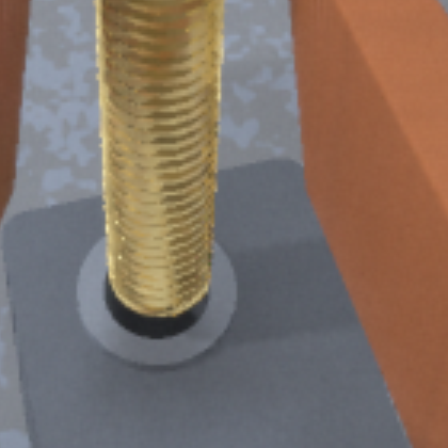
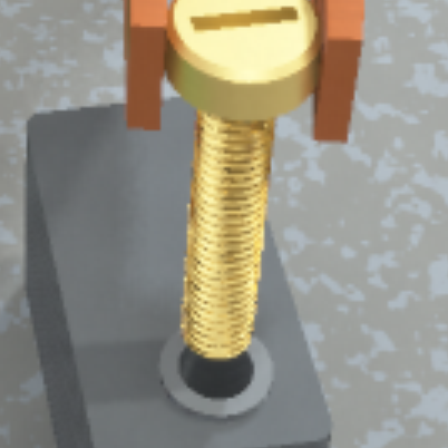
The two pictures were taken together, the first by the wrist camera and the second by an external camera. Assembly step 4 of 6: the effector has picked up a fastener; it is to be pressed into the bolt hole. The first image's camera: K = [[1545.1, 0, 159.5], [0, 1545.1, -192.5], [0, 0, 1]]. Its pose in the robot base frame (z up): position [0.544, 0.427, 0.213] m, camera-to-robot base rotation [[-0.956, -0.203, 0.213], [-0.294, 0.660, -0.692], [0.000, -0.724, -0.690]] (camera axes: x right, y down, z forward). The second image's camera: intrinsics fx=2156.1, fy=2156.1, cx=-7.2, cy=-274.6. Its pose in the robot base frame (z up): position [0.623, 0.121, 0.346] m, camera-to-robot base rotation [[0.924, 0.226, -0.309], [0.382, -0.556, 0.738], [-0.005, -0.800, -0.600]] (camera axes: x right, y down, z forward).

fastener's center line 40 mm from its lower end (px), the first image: [159, 54]
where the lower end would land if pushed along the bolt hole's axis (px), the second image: [214, 358]
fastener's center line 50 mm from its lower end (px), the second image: [235, 121]
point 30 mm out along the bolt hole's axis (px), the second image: [227, 248]
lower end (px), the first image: [159, 271]
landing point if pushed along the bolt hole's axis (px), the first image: [159, 302]
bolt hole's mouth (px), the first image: [156, 288]

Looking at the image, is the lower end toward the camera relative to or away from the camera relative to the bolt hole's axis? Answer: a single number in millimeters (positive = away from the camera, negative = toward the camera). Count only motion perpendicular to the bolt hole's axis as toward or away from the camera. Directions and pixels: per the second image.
1.7

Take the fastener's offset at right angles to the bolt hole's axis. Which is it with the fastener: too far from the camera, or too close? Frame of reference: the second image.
Too far from the camera, 1.7 mm.
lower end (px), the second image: [216, 331]
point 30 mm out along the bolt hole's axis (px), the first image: [156, 141]
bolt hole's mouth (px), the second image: [216, 367]
